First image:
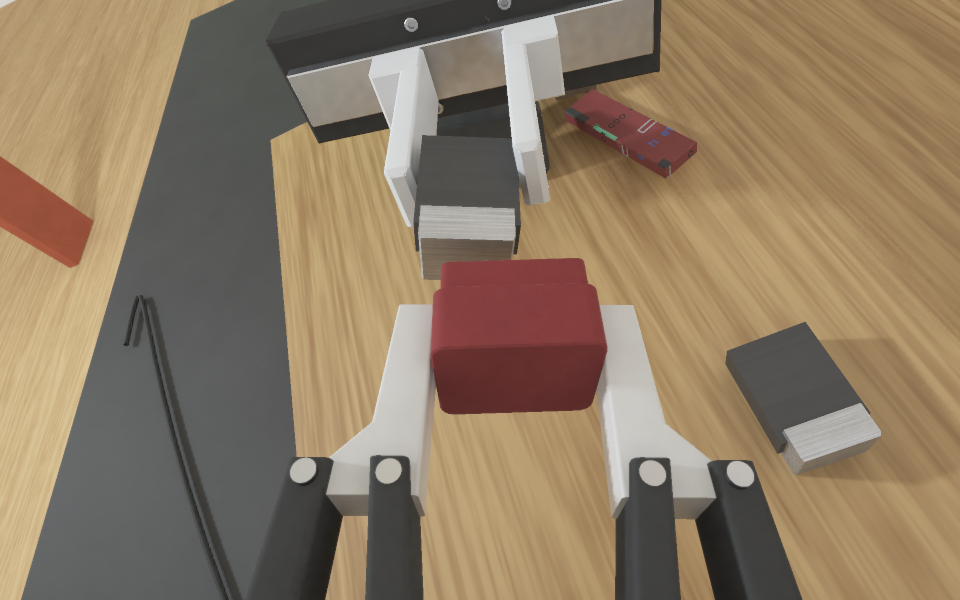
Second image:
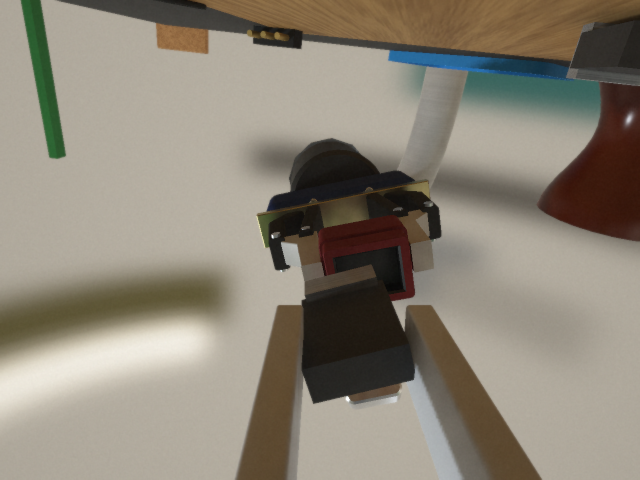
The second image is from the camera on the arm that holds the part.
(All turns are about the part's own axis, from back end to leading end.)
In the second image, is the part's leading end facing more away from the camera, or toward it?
away

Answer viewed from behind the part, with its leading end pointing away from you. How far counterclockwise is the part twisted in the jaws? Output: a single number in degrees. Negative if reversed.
15

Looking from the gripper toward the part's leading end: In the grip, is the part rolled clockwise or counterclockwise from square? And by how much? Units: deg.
counterclockwise, 15°

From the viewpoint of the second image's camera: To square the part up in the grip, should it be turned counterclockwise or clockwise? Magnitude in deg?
clockwise, 15°
